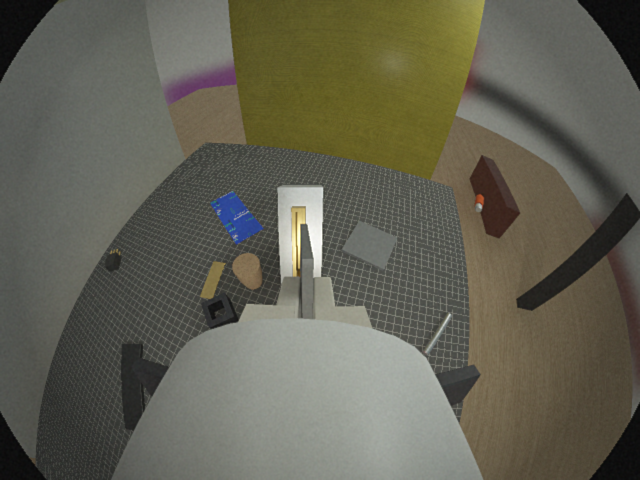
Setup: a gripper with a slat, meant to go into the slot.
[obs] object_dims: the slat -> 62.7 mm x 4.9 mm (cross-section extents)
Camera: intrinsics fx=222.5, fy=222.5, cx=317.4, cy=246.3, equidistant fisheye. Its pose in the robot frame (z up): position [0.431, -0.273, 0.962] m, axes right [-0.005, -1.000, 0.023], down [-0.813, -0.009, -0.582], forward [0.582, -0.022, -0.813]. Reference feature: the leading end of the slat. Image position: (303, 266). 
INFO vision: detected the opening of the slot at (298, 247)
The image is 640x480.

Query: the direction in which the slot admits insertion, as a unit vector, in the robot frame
[0.82, 0.00, -0.58]
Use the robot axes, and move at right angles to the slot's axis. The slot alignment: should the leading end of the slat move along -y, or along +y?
+y
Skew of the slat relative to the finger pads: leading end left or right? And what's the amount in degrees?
left, 4°
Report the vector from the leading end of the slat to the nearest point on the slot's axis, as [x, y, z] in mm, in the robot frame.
[0.2, 6.1, 0.3]
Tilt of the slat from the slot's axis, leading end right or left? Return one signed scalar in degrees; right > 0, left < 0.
-4
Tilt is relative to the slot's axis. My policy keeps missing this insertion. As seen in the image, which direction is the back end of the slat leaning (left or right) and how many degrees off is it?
Right, 4 degrees
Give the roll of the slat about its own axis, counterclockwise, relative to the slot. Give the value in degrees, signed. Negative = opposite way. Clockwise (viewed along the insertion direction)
0
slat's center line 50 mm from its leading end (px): (306, 306)
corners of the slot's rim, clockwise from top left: (295, 212), (301, 212), (302, 279), (296, 279)
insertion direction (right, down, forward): [-0.02, -0.33, 0.94]
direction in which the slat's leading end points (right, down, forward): [-0.09, -0.33, 0.94]
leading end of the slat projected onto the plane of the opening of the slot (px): (305, 247)
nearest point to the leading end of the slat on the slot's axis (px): (295, 266)
